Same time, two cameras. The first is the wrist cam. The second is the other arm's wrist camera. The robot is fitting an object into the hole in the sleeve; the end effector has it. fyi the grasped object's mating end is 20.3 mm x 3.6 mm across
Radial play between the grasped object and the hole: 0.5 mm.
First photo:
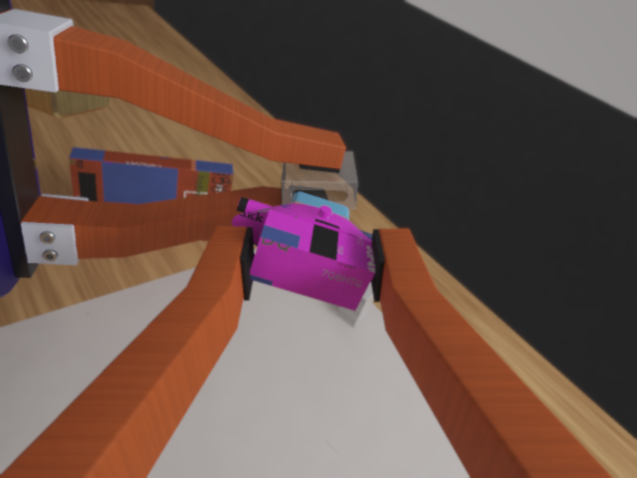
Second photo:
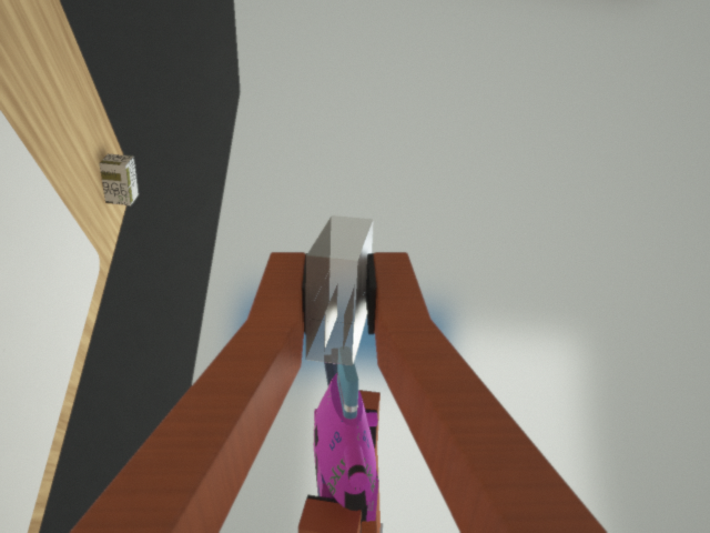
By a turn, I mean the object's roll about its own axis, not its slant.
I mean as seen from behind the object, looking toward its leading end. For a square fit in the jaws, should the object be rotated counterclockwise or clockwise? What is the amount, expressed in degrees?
17° counterclockwise

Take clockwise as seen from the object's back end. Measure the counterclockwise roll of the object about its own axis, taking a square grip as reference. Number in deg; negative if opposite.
-17
